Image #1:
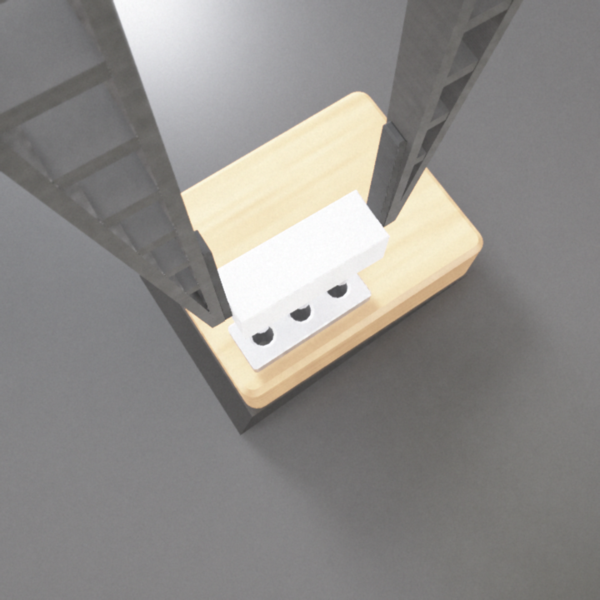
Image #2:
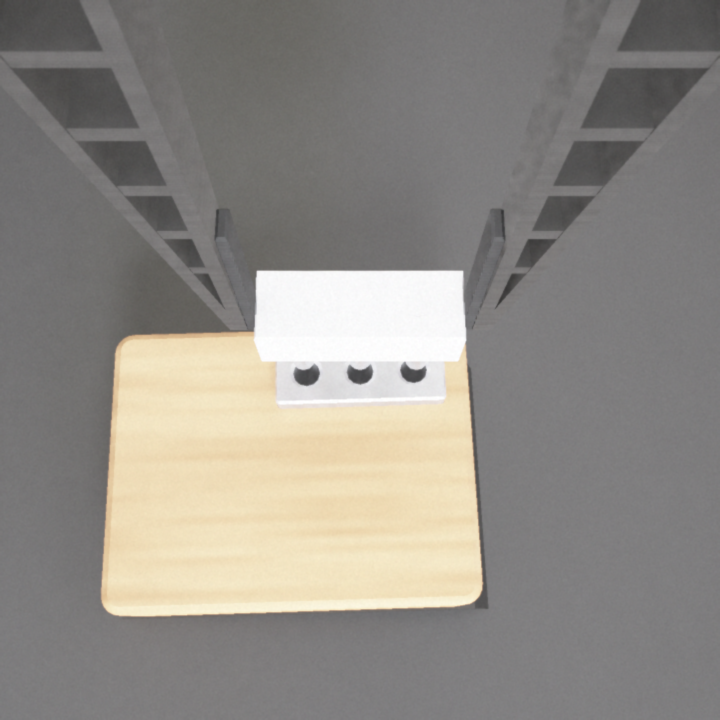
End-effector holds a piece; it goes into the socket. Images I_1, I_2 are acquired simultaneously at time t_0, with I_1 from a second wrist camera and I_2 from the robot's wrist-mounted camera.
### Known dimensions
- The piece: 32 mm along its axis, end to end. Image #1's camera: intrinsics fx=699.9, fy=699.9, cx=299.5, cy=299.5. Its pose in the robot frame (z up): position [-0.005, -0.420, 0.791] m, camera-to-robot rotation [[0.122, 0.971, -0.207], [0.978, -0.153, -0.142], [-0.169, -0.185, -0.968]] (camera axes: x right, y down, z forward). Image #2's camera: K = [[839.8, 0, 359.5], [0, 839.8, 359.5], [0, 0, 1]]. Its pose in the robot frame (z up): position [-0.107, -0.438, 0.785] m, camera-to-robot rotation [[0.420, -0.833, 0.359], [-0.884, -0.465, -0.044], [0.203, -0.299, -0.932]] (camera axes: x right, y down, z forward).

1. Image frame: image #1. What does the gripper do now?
It's lined up and straight, so guide it straight in.

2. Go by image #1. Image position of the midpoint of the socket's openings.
(300, 310)

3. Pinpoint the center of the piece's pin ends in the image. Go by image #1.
(300, 300)

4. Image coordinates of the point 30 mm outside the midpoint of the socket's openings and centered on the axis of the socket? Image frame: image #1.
(300, 272)

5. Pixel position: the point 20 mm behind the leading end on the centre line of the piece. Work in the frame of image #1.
(300, 273)

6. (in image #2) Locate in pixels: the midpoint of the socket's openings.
(360, 370)

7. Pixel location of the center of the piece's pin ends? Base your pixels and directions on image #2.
(359, 358)

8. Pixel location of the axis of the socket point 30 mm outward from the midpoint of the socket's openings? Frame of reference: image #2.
(360, 325)

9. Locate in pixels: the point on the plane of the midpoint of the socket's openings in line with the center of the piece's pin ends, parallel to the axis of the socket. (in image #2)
(359, 371)

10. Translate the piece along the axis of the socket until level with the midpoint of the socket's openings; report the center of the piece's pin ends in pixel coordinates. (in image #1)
(300, 310)
